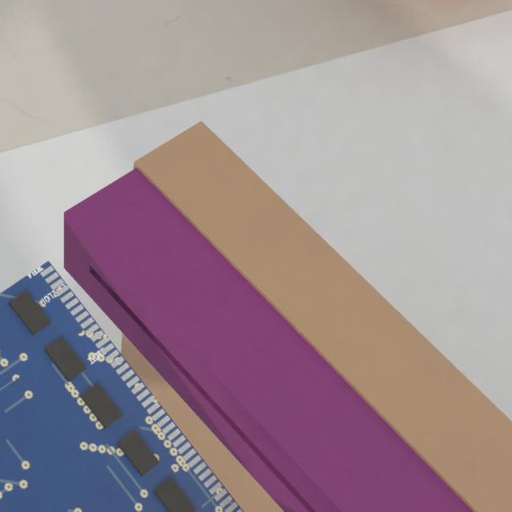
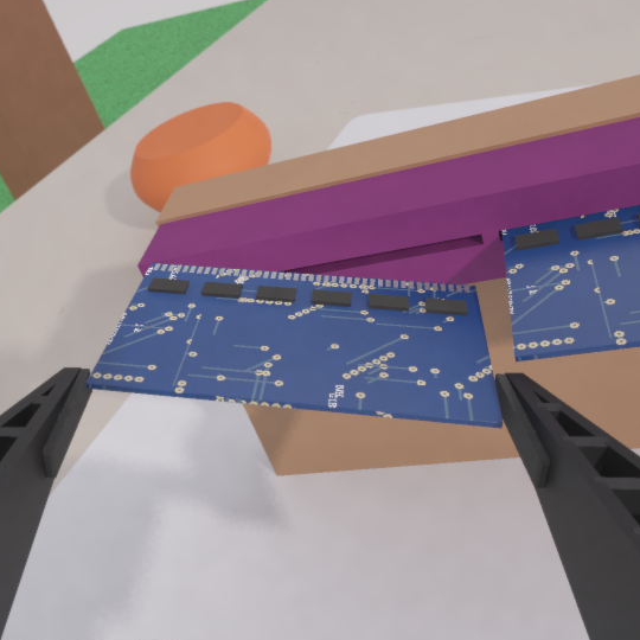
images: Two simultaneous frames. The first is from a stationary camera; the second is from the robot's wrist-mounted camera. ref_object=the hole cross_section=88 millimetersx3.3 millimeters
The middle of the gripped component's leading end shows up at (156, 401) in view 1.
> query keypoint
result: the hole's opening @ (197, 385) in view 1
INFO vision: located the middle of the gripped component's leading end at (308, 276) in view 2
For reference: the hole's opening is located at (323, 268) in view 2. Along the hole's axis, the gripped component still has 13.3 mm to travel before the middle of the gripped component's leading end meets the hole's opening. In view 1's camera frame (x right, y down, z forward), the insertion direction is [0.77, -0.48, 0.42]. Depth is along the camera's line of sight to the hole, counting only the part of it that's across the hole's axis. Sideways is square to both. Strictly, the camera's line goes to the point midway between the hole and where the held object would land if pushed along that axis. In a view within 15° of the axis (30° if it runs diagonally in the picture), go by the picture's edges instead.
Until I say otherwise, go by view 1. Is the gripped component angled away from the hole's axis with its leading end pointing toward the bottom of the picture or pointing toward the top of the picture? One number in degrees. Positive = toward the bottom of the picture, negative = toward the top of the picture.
-3

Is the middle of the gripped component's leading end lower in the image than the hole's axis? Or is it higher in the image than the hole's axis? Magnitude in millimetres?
2.6 mm higher

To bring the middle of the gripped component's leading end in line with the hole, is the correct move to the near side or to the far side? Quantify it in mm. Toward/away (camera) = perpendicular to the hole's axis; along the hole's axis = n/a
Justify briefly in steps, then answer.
View 1: leading end at (156, 401), hole at (197, 385)
View 2: leading end at (308, 276), hole at (323, 268)
Let g be the gap along the axis, d the offset away from view 1's camera, and s the offset downward in view 1
s ≈ -2.6 mm
In view 1 it looks 10.1 mm out along the axis: 0.93 g + 0.36 d = 10.1
In view 2 it looks 2.9 mm out along the axis: 0.58 g + 0.81 d - 0.09 s = 2.9
Solving: g = 13.3 mm, d = -6.2 mm
Final answer: 6.2 mm to the far side

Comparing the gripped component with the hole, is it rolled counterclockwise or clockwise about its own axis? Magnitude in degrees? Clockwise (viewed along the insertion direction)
19° clockwise

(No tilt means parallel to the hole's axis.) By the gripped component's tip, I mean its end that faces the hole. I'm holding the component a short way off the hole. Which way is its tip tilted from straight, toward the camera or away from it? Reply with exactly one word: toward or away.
away

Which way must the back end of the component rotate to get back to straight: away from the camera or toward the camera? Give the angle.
Away from the camera, 7°
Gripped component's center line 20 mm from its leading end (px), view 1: (96, 448)
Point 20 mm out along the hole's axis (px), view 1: (134, 430)
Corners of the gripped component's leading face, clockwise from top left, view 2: (159, 263), (467, 284), (466, 290), (159, 268)
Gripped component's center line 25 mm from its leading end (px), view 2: (299, 326)
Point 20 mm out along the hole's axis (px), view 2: (313, 310)
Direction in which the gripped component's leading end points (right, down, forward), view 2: [0.16, -0.53, 0.83]
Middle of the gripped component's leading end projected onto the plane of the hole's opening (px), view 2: (315, 249)
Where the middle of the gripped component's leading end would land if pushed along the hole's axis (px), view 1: (198, 371)
